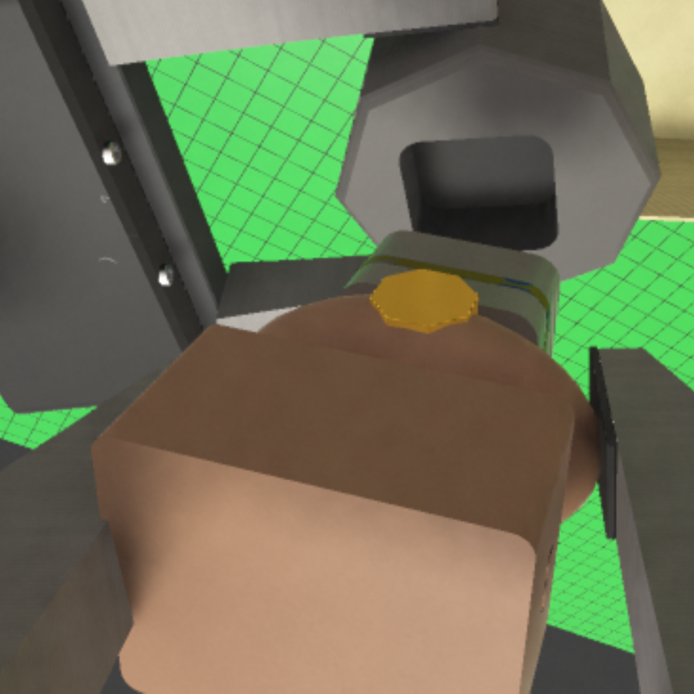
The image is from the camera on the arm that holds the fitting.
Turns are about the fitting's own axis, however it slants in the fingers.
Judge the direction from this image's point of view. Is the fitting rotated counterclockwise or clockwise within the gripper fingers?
clockwise
